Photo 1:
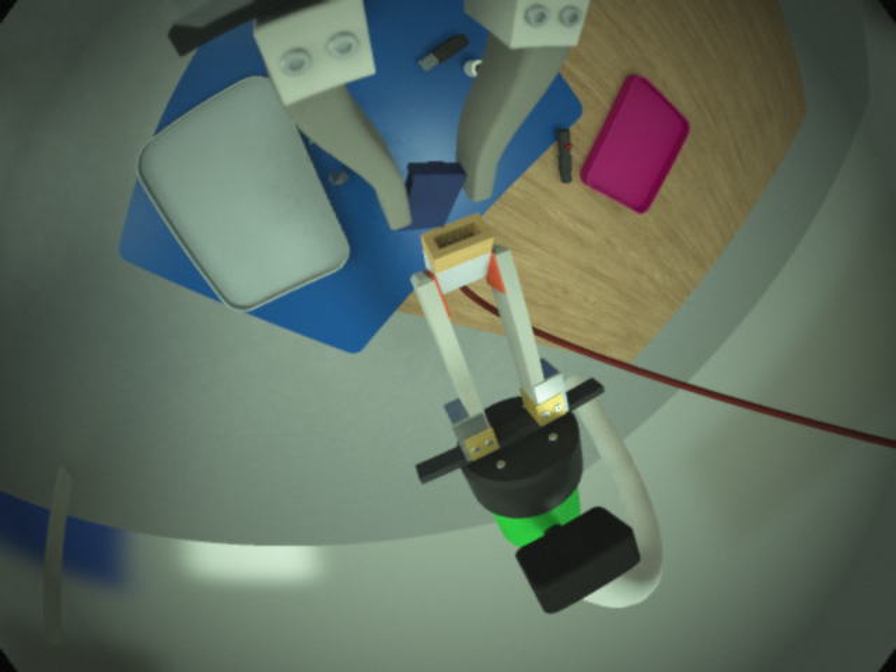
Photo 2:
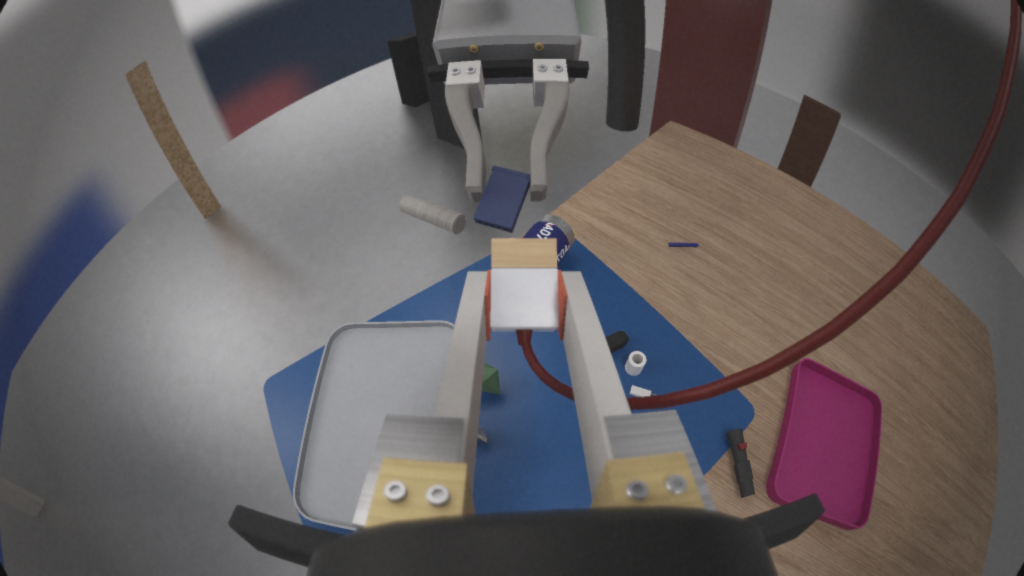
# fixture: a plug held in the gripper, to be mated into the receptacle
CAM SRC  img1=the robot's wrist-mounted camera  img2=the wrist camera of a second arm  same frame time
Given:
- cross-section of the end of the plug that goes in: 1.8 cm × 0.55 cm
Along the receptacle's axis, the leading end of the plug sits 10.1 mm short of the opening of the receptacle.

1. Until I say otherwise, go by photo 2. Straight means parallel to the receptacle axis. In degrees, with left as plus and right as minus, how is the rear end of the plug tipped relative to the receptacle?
-19.1°

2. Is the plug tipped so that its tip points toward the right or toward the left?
Its tip points toward the left.

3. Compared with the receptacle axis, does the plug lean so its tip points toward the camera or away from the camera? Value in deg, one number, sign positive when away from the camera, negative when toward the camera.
+1.7

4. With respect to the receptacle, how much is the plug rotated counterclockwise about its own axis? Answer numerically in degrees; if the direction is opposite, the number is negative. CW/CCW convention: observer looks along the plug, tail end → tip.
-5.5

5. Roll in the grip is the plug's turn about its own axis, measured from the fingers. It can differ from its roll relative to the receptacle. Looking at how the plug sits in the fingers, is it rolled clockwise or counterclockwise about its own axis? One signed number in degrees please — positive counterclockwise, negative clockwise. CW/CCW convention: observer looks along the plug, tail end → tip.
-3.5

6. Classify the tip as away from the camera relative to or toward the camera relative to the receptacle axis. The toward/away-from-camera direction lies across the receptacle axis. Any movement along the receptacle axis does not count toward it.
Away

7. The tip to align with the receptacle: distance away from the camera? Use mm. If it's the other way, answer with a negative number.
-5
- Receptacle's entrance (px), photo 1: (457, 235)
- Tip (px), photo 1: (419, 224)
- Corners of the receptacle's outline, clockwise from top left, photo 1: (432, 237), (474, 221), (481, 233), (439, 249)
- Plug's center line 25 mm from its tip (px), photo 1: (437, 175)
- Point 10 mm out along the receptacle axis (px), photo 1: (457, 220)
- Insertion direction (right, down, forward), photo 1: [0.02, 0.28, 0.96]
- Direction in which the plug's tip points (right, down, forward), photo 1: [-0.29, 0.38, 0.88]
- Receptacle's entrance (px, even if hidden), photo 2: (523, 243)
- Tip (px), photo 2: (492, 225)
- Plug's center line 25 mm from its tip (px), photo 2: (511, 178)
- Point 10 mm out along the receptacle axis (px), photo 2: (523, 221)
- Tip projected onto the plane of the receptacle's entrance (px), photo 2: (492, 247)
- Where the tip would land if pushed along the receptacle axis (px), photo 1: (421, 238)

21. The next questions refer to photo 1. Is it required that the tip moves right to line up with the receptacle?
Yes

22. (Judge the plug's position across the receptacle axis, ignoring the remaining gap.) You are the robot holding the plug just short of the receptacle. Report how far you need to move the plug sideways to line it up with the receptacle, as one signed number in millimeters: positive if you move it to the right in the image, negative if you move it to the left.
+14 mm
